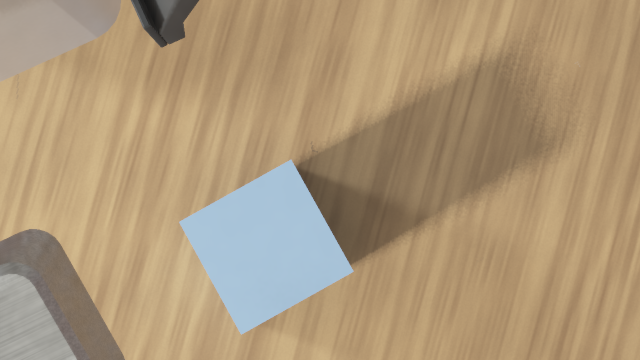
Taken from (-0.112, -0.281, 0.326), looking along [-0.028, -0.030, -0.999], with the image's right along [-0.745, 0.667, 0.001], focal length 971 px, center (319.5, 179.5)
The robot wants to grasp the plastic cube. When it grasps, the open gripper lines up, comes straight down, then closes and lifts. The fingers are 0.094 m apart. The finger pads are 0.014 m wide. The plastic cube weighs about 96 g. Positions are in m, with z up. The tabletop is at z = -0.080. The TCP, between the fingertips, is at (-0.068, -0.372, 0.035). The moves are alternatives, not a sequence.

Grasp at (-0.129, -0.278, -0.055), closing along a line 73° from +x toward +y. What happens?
The fingers miss it, and close on air.

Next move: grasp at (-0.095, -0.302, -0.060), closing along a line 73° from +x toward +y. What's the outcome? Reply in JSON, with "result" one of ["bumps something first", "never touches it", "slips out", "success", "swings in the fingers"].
{"result": "success"}

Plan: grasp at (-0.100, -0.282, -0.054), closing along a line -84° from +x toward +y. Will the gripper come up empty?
No
